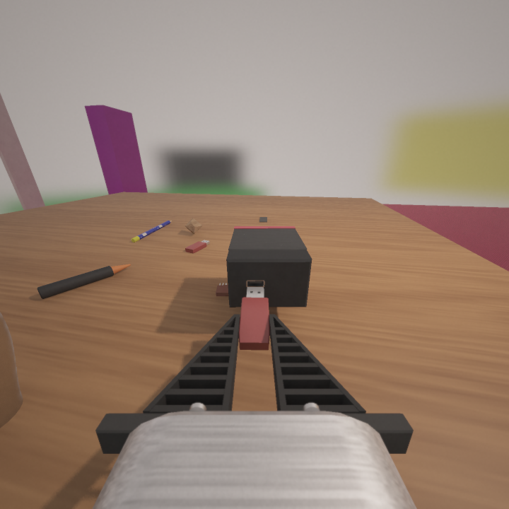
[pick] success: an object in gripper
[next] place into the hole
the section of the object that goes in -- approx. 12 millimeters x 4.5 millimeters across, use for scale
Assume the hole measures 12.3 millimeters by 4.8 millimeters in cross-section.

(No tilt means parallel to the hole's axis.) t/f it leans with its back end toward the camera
false
